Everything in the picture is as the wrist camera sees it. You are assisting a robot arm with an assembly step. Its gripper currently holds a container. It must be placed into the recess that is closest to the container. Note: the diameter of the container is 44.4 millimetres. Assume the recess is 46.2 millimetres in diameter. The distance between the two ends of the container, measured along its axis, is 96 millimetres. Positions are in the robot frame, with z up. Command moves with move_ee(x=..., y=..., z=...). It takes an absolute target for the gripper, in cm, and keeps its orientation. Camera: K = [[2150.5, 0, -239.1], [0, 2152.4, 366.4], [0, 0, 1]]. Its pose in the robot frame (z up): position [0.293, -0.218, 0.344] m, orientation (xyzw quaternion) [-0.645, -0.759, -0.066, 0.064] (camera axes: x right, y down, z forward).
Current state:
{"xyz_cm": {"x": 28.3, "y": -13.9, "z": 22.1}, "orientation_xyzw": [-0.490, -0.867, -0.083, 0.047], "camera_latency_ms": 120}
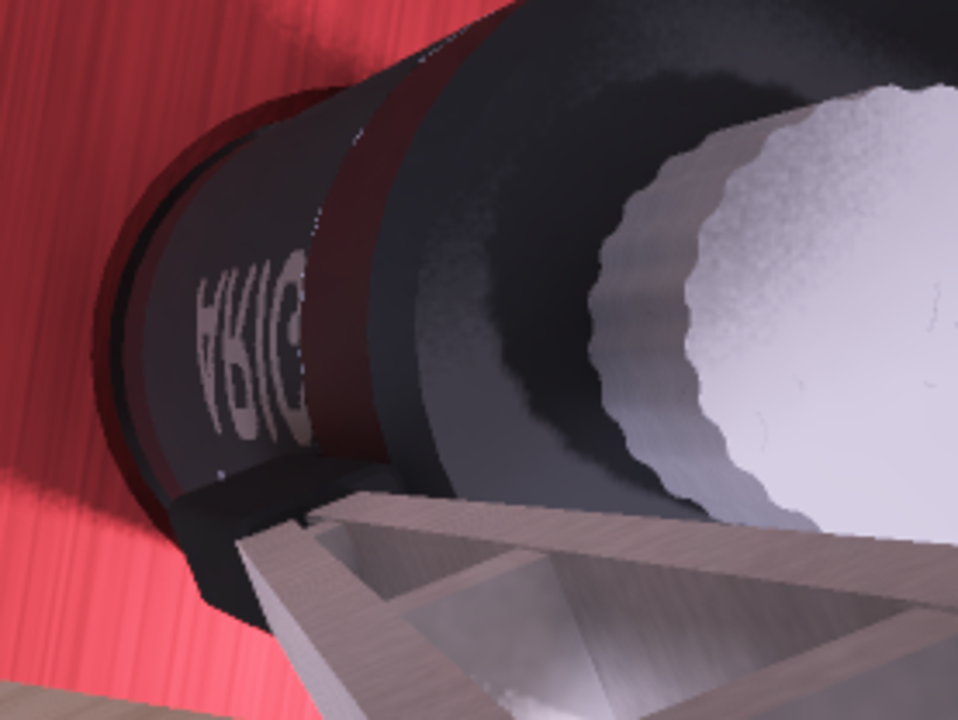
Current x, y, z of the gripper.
{"x": 28.3, "y": -13.9, "z": 22.1}
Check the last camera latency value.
120 ms
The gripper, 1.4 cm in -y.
move_ee(x=28.3, y=-15.3, z=22.1)
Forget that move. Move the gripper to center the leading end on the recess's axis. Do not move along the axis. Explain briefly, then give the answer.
Now at {"x": 28.3, "y": -13.9, "z": 22.1}
Move by {"x": 0.0, "y": 0.1, "z": 0.0}
x: 28.3 + 0.0 = 28.3
y: -13.9 + 0.1 = -13.8
z: 22.1 + 0.0 = 22.1
Final answer: move_ee(x=28.3, y=-13.8, z=22.1)
